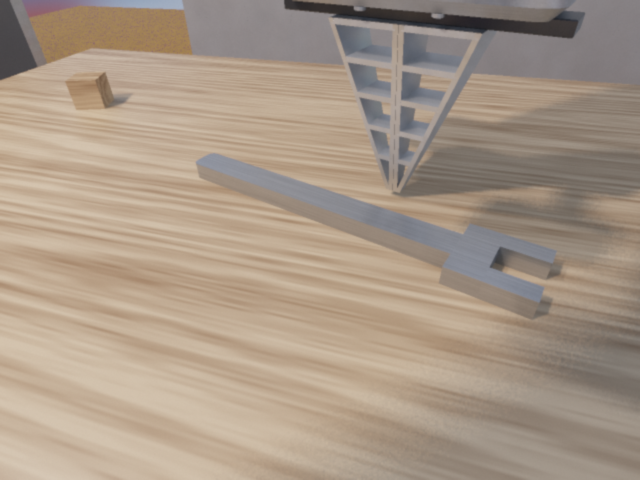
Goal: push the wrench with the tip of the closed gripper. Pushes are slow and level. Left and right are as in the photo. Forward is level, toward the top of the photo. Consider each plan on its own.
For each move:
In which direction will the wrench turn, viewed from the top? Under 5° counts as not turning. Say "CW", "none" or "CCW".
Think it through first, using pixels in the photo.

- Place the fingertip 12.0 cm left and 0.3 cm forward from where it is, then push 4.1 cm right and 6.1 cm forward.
Center of mass: (355, 217)
Path: (184, 188) to (266, 141)
Looking along the push, its line passes 9.7 cm left of the center of mass.
Pushing on the left turns it clockwise.
Answer: CW

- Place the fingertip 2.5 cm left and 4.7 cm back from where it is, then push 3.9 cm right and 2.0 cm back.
Center of mass: (355, 217)
Path: (357, 239) to (449, 266)
Looking along the push, its line passes 1.6 cm right of the center of mass.
The fingertip meets that side 84° from head-on, so it slides along it, and the force ends up near the center of mass.
Answer: none

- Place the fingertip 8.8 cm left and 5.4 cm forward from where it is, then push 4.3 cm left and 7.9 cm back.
Center of mass: (355, 217)
Path: (251, 148) to (148, 217)
Looking along the push, its line passes 9.5 cm right of the center of mass.
Pushing on the right turns it counterclockwise.
Answer: CCW
